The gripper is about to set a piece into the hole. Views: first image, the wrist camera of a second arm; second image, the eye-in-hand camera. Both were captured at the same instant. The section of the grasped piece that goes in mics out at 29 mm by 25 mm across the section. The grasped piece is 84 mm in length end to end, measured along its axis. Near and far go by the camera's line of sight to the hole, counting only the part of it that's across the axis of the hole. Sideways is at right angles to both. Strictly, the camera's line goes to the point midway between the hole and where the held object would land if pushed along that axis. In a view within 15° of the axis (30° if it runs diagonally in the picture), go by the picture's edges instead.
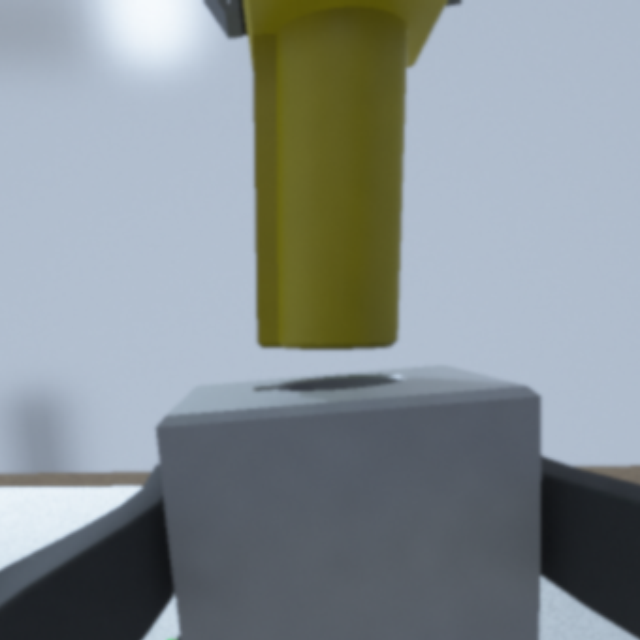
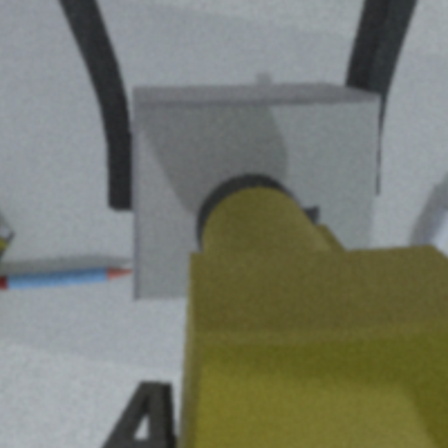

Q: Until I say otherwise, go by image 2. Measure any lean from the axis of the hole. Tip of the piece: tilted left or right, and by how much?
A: Right by 3°

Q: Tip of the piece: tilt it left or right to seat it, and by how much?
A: Left by 3°

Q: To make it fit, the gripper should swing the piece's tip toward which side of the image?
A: Left

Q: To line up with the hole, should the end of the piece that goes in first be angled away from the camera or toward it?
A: toward
